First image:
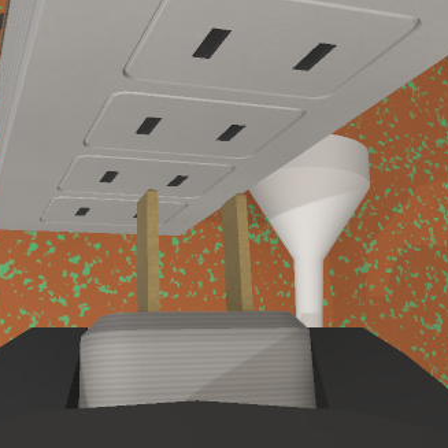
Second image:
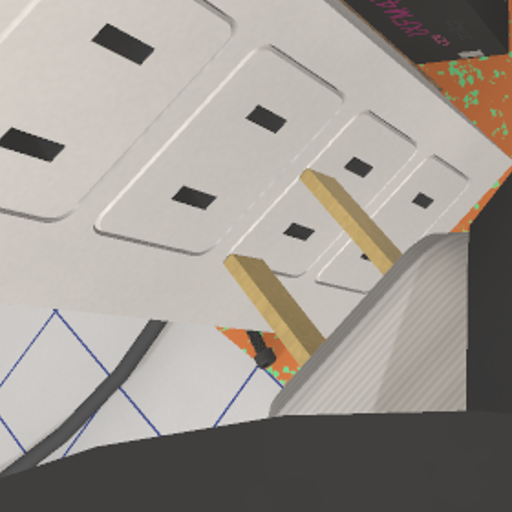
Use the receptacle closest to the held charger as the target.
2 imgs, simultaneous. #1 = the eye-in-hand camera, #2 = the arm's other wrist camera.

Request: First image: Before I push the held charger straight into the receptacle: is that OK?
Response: No. Roll the held charger 2° clockwise, as seen from its back end. Then push it straight in.
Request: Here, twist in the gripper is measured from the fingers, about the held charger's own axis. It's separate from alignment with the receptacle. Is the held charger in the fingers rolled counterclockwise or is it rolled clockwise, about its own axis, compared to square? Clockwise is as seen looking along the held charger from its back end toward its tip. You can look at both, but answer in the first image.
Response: Clockwise
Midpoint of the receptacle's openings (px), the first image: (190, 129)
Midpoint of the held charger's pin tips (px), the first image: (190, 196)
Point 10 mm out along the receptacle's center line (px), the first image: (192, 196)
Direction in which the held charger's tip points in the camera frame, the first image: [-0.04, -0.93, 0.36]
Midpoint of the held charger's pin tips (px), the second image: (278, 217)
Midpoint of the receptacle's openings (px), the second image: (230, 158)
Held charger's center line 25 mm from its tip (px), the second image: (420, 389)
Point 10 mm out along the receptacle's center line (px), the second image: (278, 216)
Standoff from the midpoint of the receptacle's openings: 10.0 mm
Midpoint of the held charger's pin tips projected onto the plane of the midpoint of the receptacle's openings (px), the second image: (231, 160)
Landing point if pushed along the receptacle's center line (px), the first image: (188, 130)
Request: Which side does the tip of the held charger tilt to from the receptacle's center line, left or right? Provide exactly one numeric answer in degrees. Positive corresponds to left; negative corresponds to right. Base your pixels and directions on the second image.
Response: 0
